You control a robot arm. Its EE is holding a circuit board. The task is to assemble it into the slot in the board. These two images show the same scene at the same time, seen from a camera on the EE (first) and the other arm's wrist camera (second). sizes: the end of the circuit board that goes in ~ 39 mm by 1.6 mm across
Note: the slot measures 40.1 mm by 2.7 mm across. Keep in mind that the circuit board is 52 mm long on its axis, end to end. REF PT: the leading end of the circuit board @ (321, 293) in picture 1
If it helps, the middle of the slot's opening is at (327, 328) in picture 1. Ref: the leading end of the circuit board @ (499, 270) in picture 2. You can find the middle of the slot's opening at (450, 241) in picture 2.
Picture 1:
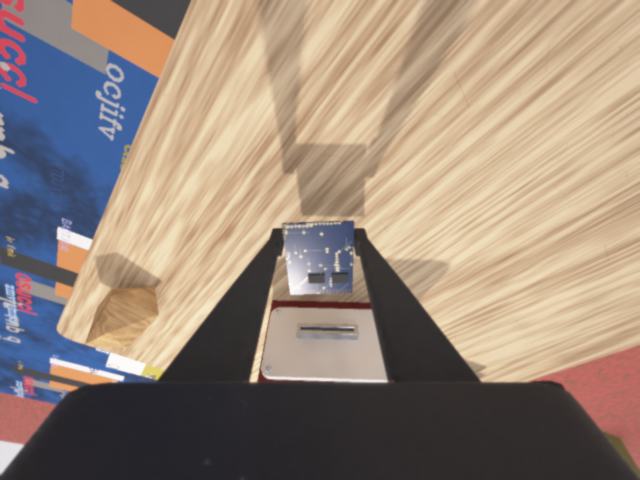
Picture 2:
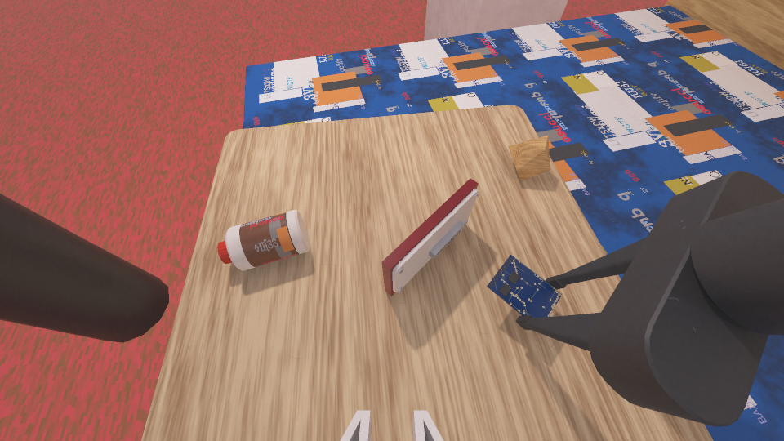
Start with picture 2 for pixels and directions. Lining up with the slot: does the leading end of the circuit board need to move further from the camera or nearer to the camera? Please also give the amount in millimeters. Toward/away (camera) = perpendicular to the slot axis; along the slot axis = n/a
3.6 mm further

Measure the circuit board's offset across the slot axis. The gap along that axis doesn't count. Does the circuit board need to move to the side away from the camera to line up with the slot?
Yes

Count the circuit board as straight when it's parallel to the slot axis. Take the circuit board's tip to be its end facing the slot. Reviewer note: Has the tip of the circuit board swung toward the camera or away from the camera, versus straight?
The tip has swung 7.1° toward the camera.

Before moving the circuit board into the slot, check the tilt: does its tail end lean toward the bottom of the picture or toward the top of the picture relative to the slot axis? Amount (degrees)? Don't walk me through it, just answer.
1.4 degrees down

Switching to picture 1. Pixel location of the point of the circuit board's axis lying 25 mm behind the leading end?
(319, 262)

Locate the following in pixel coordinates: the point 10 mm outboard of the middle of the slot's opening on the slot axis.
(327, 321)

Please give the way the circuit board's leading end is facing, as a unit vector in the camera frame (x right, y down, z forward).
[0.04, 0.83, 0.56]

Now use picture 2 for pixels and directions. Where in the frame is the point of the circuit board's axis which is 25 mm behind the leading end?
(523, 289)

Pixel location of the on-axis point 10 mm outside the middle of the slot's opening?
(458, 248)

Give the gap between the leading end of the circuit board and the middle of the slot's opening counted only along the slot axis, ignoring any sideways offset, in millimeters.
50.0

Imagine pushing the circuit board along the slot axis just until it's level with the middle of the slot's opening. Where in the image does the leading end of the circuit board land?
(453, 235)

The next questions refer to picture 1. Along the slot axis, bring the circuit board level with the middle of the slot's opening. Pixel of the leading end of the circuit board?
(321, 335)

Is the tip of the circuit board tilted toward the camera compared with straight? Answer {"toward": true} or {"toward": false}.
{"toward": true}

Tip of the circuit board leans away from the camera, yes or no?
No
